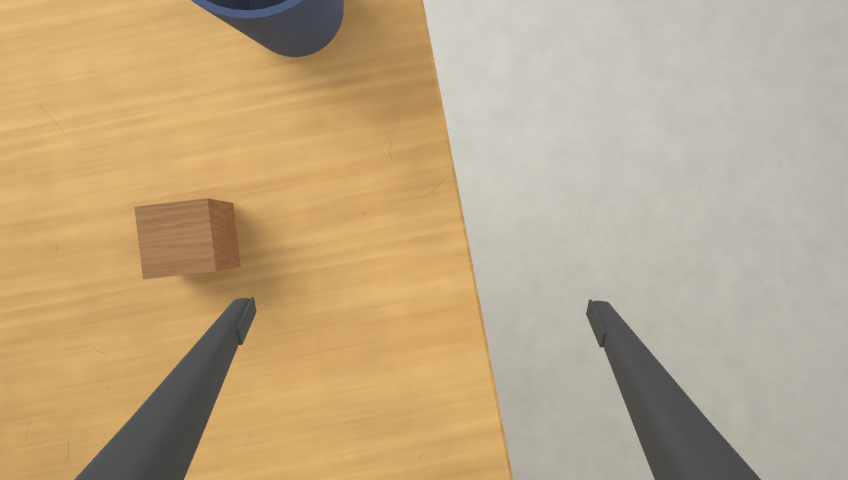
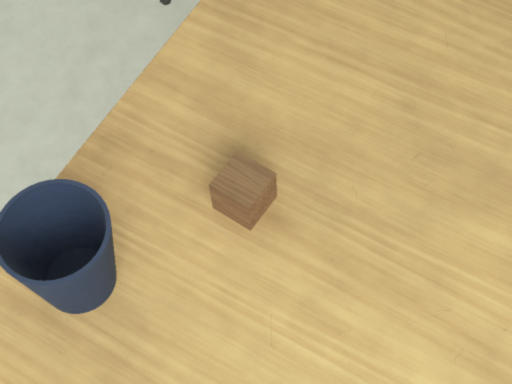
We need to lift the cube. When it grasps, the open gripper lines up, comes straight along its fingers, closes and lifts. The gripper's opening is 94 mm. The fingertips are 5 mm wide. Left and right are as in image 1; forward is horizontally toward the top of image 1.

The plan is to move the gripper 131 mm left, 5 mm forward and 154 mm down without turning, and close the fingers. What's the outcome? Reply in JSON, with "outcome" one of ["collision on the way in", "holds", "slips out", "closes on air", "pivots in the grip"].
{"outcome": "holds"}
